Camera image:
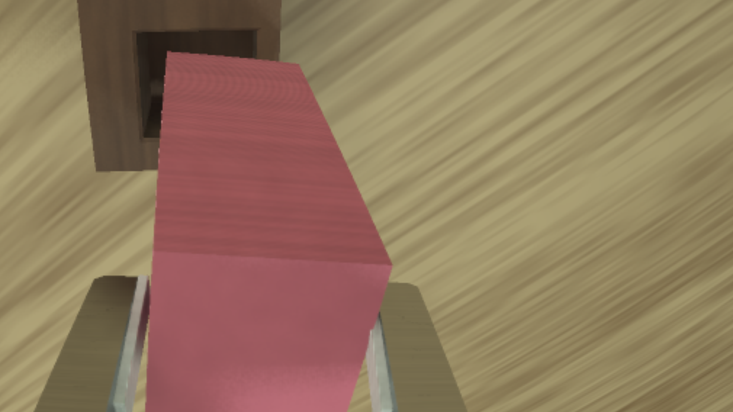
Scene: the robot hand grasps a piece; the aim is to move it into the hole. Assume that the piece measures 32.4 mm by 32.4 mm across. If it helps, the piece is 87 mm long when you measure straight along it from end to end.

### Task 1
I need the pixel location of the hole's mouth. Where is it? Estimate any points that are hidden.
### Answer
(197, 87)

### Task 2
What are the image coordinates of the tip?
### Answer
(226, 117)

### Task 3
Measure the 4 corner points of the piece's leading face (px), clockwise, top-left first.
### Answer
(167, 51), (298, 63), (279, 178), (157, 169)

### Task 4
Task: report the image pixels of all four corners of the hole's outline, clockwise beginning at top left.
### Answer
(135, 33), (257, 31), (255, 138), (143, 139)

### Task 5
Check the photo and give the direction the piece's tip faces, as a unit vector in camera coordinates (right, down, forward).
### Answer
[-0.09, -0.57, 0.82]

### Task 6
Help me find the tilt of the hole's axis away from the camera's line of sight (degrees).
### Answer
23

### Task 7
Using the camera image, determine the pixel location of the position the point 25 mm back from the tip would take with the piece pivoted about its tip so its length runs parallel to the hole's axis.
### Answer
(226, 166)

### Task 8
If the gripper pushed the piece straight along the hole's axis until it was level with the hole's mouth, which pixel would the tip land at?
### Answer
(225, 86)

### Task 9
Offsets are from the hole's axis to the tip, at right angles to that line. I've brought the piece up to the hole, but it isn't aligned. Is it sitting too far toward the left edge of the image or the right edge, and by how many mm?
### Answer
The right edge, 7.9 mm

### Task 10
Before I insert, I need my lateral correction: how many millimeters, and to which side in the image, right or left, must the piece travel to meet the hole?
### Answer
7.9 mm, left

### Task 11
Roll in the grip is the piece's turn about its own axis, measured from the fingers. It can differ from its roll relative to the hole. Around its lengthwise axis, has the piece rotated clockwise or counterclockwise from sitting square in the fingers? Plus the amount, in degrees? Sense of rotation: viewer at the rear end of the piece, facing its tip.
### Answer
7° clockwise

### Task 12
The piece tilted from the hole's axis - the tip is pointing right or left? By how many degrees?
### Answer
3° left

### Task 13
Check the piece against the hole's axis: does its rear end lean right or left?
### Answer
Right

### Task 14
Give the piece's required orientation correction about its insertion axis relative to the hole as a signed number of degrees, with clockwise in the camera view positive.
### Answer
-7°

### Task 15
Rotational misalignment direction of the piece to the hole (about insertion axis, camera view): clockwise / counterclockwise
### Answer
clockwise

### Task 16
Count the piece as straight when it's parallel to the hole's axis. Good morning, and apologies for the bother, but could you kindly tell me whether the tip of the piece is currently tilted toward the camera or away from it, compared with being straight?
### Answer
Away

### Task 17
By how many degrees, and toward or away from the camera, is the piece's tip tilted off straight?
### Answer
3 degrees, away from the camera.
